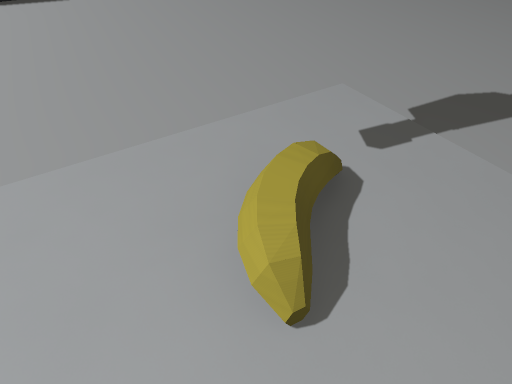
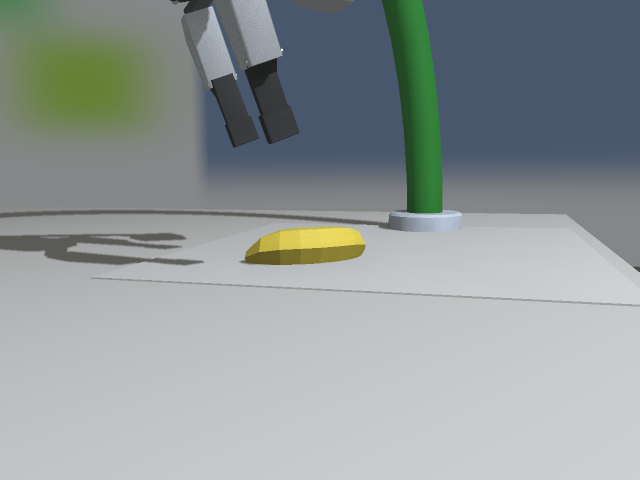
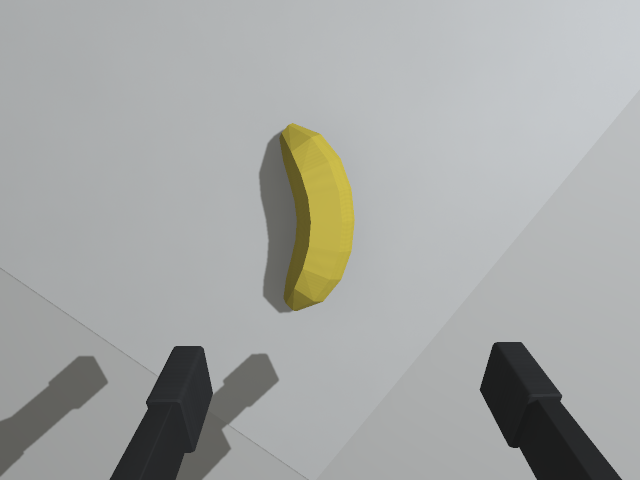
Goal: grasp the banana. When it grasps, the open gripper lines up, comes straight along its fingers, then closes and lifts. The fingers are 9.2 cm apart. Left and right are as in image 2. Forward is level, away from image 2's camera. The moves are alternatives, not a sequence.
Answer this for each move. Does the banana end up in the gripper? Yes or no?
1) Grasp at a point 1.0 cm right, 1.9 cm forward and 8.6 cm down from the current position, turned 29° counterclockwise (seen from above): No
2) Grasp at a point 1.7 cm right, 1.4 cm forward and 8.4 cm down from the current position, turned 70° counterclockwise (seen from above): No
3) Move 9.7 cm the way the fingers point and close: Yes
